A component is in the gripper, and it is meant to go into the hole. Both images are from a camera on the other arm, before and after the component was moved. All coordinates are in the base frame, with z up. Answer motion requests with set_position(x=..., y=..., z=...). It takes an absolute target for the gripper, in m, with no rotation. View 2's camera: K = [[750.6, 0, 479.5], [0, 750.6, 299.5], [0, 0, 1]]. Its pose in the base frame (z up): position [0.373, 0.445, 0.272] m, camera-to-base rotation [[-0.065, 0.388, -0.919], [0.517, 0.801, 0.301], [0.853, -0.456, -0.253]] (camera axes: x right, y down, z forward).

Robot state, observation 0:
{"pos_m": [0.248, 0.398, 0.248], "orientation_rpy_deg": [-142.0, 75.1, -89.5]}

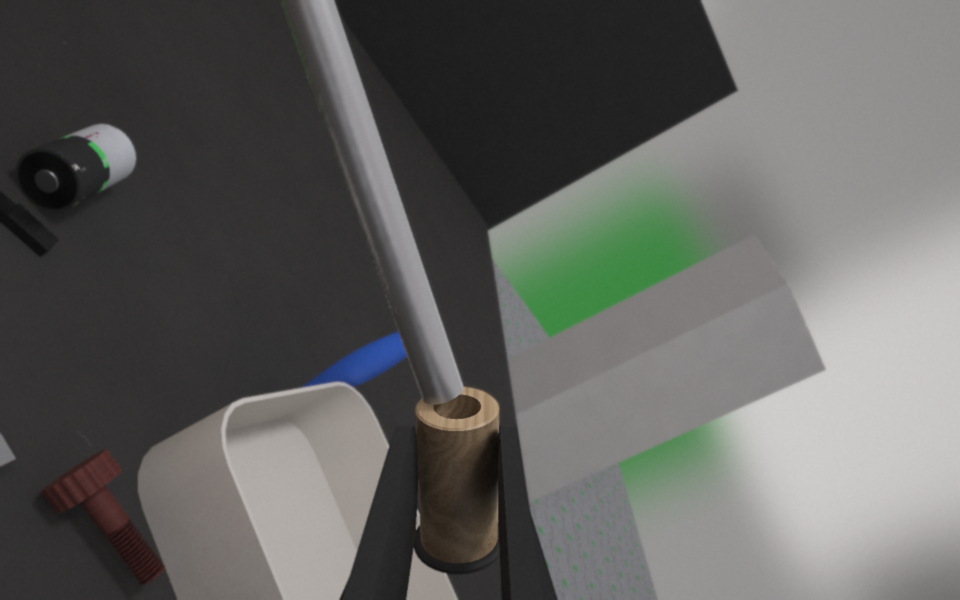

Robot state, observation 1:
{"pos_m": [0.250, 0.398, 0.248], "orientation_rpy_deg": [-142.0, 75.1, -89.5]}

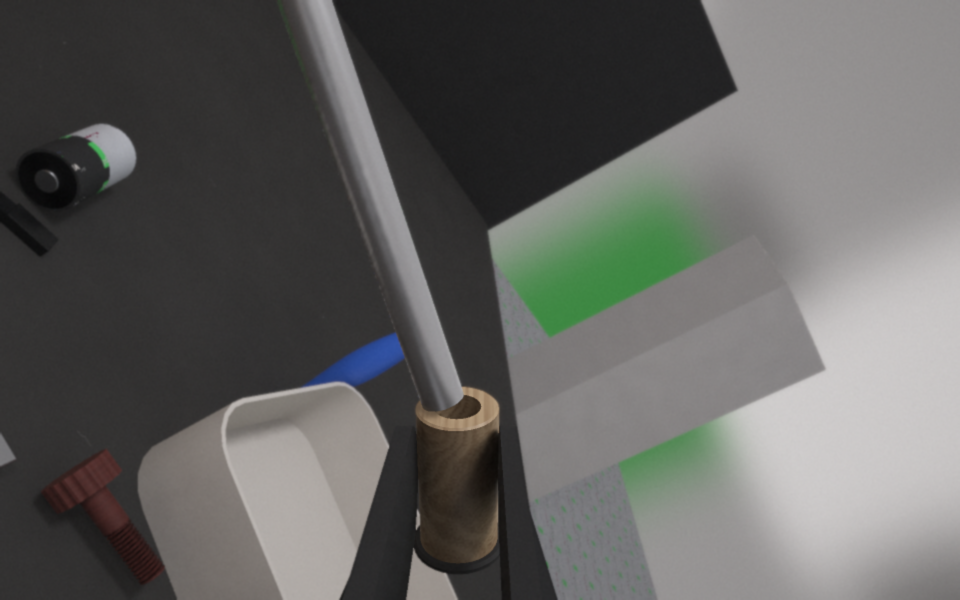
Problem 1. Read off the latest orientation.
[-142.0, 75.1, -89.5]
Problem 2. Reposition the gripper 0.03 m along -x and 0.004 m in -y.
set_position(x=0.220, y=0.394, z=0.248)
